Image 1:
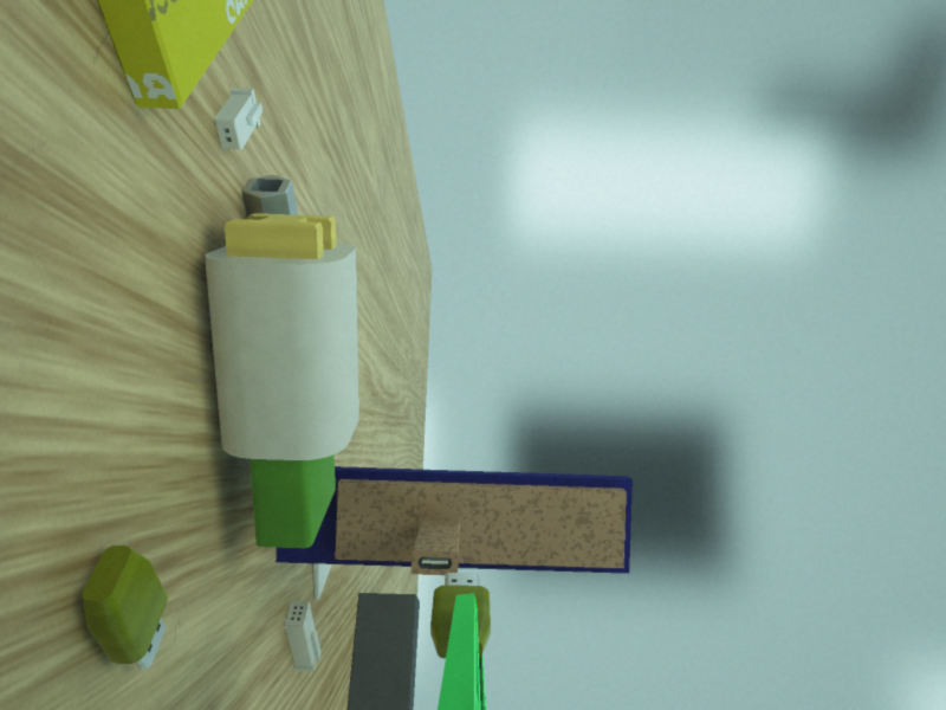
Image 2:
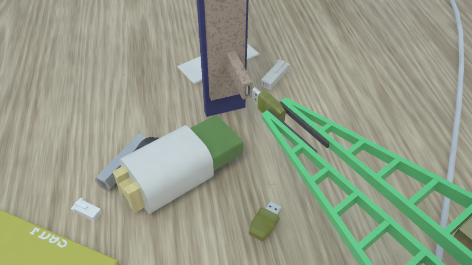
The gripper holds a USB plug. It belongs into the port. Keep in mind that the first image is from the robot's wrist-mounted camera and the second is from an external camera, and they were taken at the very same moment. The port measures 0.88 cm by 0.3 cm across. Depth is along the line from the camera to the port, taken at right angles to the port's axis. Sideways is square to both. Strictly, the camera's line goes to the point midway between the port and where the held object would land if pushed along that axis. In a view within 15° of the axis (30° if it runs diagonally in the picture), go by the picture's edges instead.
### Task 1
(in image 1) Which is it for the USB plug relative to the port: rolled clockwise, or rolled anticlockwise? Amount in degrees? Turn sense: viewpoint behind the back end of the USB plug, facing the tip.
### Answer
anticlockwise, 1°
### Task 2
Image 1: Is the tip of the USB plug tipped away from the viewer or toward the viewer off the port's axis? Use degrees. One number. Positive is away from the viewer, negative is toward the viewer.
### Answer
-18
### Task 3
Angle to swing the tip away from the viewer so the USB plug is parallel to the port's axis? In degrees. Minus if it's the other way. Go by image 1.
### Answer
18
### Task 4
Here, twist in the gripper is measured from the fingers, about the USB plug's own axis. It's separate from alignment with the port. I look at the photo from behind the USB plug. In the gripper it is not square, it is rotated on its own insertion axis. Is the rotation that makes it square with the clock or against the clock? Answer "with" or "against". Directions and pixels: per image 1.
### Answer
against
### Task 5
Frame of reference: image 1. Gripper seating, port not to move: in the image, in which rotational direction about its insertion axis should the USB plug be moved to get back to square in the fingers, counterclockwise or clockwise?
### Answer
Counterclockwise
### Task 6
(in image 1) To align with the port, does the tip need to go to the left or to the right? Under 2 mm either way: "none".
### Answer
left
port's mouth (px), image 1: (434,563)
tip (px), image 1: (462,576)
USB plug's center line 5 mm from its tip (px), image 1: (461,590)
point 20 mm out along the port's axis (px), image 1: (430,591)
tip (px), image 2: (253,92)
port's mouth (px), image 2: (247,91)
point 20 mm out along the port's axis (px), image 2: (259,114)
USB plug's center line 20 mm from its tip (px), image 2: (277,113)
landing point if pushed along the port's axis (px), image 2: (247,81)
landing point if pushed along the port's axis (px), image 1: (462,563)
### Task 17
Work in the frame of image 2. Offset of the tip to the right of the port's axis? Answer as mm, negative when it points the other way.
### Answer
3
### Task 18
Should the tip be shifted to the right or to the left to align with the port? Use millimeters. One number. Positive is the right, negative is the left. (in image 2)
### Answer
-3
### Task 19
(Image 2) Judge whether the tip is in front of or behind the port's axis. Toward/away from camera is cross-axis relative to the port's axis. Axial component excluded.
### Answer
in front
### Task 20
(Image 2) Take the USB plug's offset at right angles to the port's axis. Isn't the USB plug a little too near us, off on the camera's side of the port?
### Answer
Yes
